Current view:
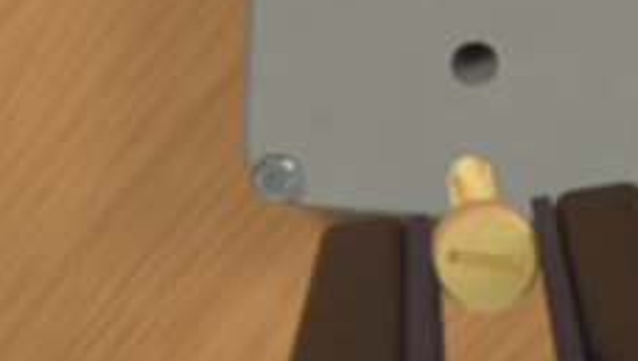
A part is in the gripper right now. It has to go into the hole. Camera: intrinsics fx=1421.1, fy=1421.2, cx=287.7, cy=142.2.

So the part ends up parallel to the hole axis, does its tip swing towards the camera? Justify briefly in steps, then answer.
If it were straight, the part would be seen about 25° from end-on
It's seen about 11° from end-on
Its rear end leans 25 - 11 = 14° towards the camera, so its tip points away from the camera
Final answer: Yes
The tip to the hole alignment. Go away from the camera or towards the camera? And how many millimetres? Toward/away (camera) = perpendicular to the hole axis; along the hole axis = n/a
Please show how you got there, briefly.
Tip at (470, 177), hole at (474, 63)
Gap along the axis ≈ 32.7 mm
Pushed straight in, it lands at (460, 74)
Its miss has a component of 9.1 px away from the camera
Scale that way ≈ 6.95 px/mm
Offset = 9.1 / 6.95 = 1.3 mm
Final answer: 1.3 mm towards
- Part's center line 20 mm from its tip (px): (477, 215)
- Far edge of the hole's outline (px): (476, 86)
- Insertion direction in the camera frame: [0.08, -0.40, 0.91]
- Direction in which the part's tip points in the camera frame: [0.09, -0.17, 0.98]
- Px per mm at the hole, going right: 7.5
